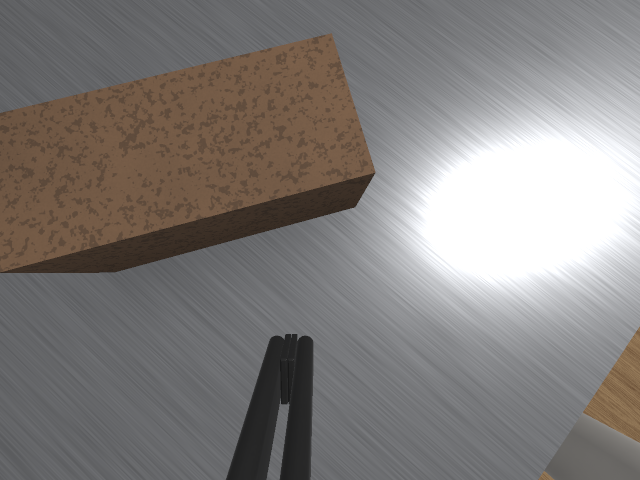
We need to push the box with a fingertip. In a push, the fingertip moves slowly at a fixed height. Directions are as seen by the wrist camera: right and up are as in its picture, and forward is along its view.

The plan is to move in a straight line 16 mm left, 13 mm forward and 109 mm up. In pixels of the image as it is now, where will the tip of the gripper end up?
(259, 98)

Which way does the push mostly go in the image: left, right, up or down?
up

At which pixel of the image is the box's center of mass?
(205, 172)

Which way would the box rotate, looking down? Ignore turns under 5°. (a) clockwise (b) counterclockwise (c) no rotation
b

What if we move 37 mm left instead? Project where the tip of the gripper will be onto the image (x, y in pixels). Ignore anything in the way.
(198, 353)

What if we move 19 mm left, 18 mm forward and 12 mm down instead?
(256, 362)

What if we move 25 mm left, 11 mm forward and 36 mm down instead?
(238, 423)

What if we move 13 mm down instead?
(291, 387)
